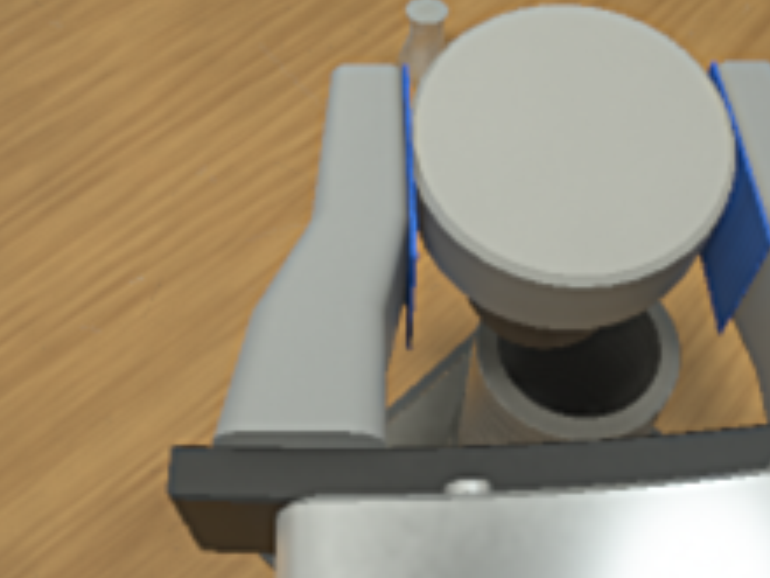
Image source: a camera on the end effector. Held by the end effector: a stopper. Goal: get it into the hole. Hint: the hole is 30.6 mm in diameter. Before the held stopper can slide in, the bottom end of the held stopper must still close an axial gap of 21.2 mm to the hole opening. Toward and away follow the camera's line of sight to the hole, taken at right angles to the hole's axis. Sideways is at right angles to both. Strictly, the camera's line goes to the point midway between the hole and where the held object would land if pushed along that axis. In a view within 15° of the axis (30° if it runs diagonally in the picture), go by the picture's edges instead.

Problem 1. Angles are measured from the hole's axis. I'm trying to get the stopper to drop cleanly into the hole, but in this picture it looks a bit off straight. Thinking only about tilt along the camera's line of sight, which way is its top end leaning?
Toward the camera

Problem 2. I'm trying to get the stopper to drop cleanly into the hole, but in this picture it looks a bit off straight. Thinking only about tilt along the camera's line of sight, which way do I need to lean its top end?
Away from the camera

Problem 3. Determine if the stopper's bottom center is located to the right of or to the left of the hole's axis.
left

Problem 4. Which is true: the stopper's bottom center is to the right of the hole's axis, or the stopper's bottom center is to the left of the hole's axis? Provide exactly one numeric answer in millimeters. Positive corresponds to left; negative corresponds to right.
10

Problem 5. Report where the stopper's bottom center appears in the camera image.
(542, 271)

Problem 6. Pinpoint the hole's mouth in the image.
(580, 343)

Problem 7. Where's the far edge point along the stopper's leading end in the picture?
(563, 203)

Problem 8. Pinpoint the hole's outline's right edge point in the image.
(659, 365)

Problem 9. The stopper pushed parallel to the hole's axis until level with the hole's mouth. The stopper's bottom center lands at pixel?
(526, 337)

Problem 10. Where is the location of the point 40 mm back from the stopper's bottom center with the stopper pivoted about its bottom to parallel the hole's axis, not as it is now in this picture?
(582, 99)
